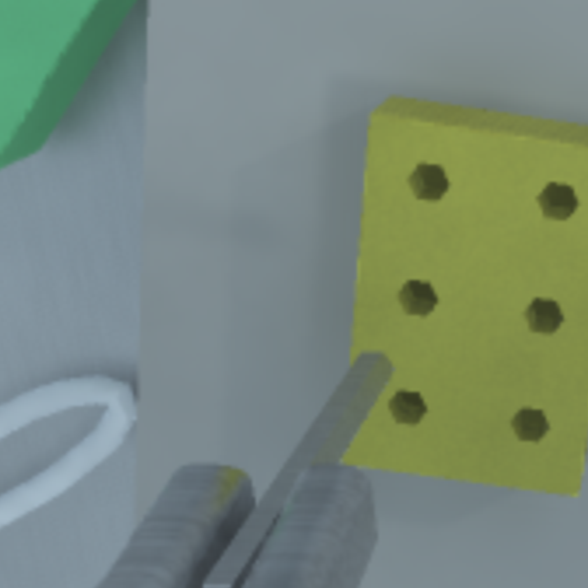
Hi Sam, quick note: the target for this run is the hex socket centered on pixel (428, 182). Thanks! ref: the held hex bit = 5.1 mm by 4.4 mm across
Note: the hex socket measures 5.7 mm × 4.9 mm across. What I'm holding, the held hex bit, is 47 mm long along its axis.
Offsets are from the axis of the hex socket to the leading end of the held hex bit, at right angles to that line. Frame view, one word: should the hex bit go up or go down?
up
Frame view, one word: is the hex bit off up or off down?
down
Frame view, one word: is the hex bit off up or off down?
down
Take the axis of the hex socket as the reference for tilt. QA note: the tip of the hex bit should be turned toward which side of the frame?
Left
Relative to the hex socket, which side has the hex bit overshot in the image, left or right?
Left
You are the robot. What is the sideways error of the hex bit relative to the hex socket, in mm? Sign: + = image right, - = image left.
-3.5 mm
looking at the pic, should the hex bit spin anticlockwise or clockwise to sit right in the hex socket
clockwise
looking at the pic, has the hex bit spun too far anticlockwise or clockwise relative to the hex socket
anticlockwise
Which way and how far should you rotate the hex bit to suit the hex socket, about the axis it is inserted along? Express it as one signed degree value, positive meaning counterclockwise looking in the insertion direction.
-8.3°
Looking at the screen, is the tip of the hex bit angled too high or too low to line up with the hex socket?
Too high
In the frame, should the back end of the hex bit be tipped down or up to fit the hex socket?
up
